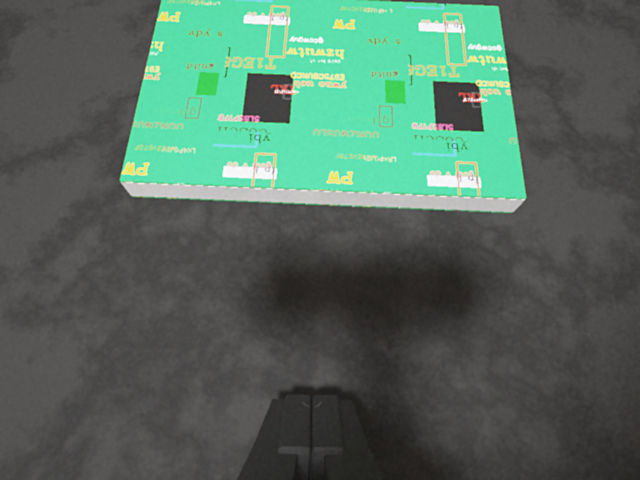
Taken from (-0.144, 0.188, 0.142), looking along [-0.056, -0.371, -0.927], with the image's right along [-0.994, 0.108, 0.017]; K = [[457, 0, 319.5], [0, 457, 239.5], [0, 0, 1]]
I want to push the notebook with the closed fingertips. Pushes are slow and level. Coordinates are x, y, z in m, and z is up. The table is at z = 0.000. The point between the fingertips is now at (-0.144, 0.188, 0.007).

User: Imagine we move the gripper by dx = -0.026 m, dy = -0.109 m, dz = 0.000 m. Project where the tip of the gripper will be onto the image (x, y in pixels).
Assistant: (351, 96)

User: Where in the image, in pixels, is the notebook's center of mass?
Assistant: (326, 95)

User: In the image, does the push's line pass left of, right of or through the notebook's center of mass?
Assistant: Right of it

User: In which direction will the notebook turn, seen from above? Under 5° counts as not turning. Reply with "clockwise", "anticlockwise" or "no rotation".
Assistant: anticlockwise

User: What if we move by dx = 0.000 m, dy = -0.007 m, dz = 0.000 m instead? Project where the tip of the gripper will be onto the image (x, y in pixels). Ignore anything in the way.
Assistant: (309, 399)

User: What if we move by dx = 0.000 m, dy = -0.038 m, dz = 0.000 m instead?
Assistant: (299, 292)

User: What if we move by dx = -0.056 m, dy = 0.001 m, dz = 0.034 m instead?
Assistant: (576, 402)
